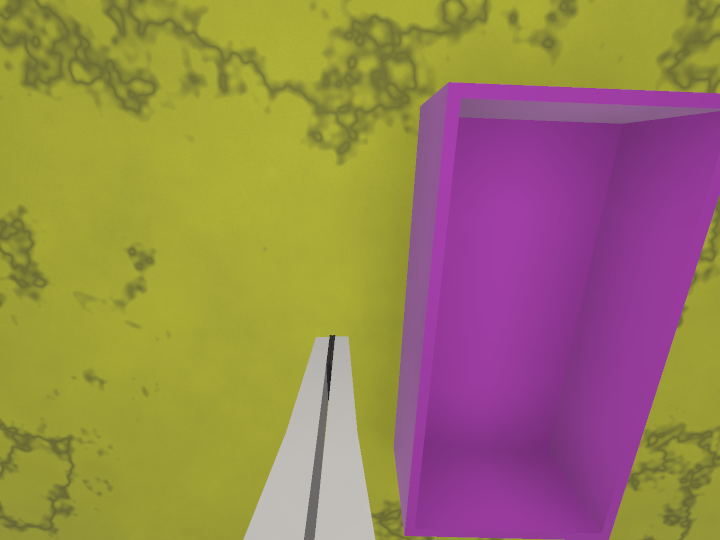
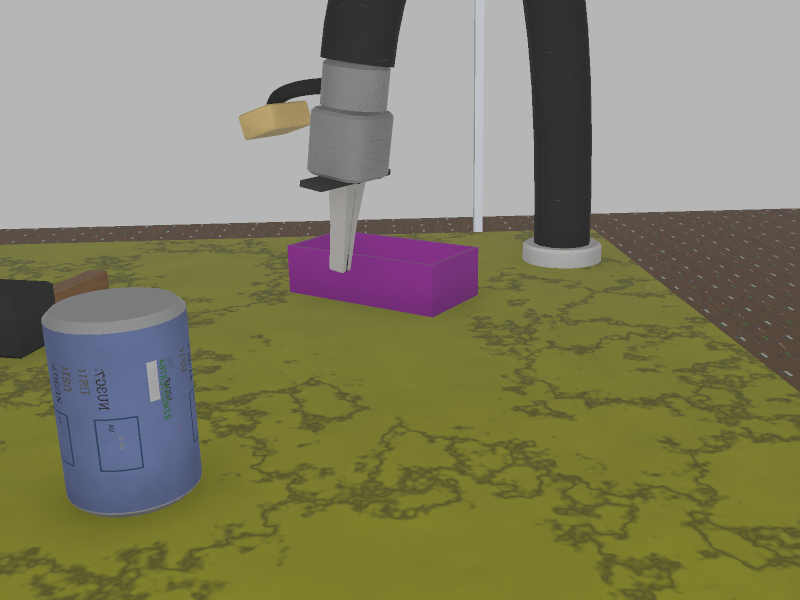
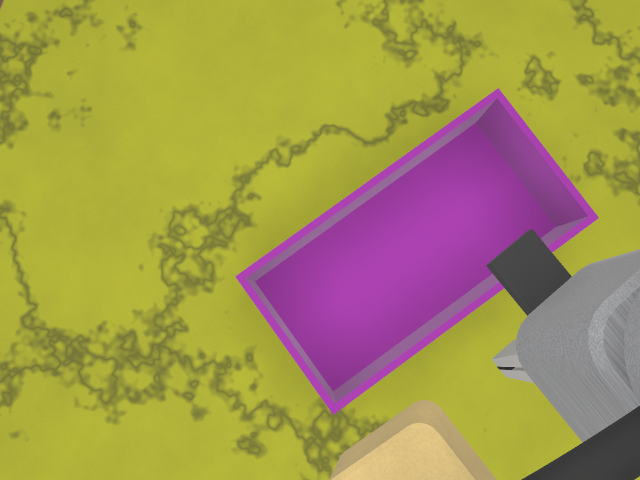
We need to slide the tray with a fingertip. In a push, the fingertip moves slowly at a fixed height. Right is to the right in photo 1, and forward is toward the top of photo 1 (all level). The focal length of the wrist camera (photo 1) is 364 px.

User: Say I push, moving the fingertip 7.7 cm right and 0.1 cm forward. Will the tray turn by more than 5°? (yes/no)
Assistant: no

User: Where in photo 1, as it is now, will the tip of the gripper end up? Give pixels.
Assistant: [538, 349]

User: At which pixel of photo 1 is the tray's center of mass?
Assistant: [509, 320]

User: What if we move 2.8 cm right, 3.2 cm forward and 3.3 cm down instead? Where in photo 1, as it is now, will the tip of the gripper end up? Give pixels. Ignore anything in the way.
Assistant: [401, 247]

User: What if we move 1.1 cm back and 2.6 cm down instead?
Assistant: [337, 344]

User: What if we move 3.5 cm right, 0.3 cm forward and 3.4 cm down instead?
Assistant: [412, 307]
